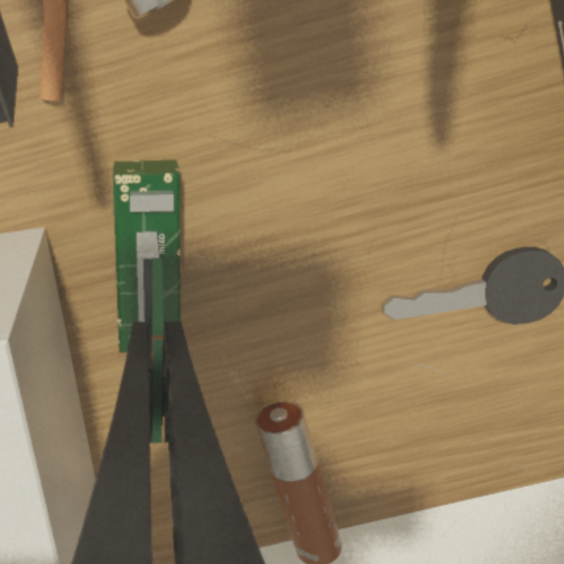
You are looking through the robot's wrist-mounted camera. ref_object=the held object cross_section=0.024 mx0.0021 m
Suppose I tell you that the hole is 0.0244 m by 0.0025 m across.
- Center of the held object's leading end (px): (156,304)
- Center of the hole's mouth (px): (149,305)
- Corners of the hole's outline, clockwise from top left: (142,258), (153,258), (155,351), (144,351)
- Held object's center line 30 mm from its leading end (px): (157,386)
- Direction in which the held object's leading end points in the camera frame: [0.02, -0.38, 0.93]

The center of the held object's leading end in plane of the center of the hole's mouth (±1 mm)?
No
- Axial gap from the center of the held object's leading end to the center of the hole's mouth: 5.3 mm
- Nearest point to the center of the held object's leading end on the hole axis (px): (149,316)
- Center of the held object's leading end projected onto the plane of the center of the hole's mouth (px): (156,294)

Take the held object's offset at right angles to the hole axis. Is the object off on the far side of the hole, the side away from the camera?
No

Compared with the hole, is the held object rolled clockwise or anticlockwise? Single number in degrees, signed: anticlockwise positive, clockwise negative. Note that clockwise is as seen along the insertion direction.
-1

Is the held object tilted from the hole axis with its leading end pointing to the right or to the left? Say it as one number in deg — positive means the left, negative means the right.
-2

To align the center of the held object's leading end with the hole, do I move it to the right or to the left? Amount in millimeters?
Left, 1.8 mm

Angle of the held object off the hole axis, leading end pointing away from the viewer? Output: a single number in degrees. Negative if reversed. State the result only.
-4
